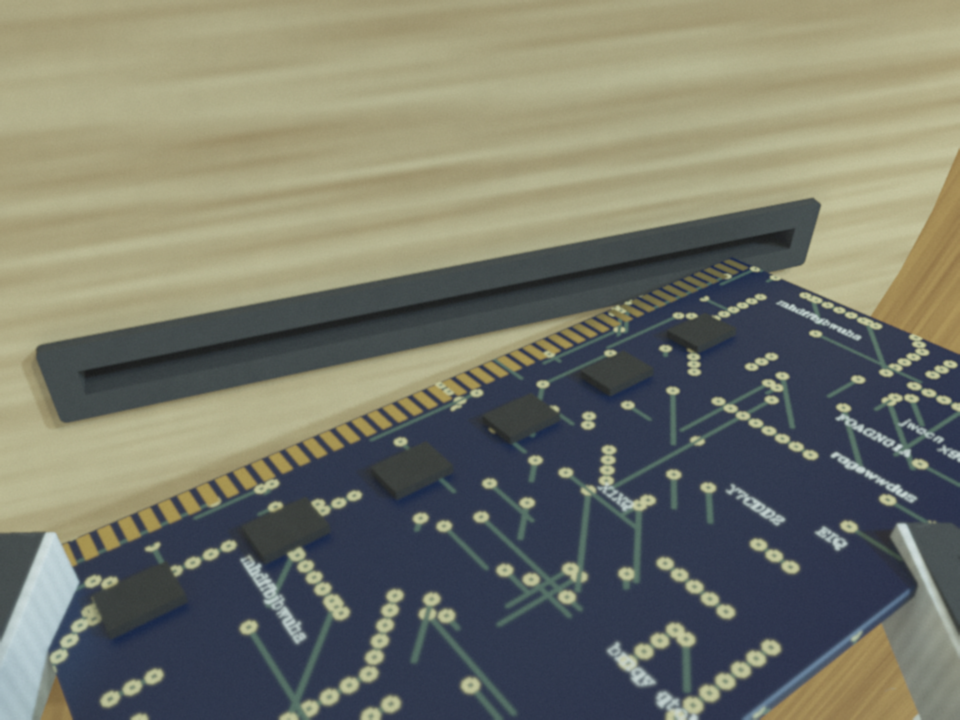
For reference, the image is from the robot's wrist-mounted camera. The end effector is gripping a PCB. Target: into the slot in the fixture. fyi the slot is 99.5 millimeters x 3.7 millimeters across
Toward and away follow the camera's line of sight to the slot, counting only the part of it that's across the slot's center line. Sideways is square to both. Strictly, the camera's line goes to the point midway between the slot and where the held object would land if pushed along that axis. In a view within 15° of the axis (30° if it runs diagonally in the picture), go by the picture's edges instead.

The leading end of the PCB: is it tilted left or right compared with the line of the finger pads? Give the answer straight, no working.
Left

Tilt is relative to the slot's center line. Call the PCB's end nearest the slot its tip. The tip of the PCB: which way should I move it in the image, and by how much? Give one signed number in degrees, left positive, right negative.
-17°

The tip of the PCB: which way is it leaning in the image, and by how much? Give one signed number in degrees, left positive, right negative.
17°

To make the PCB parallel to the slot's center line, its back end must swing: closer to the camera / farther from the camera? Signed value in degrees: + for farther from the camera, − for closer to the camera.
1

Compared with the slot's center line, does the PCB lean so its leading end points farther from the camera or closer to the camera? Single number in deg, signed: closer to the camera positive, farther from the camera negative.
-1

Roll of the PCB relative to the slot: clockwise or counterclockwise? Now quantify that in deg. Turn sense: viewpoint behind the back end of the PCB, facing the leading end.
0 degrees

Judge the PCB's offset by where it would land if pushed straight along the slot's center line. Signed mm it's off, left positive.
8.2 mm

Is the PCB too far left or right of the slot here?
left
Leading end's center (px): (449, 382)
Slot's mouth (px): (478, 302)
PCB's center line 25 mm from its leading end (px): (587, 490)
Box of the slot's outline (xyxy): [83, 228, 791, 393]
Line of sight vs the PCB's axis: 44 degrees
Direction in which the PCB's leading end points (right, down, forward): [-0.57, -0.41, 0.71]
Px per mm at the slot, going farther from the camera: 5.8
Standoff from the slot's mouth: 13.9 mm
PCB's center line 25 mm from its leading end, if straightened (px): (530, 537)
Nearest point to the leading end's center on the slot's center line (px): (517, 364)
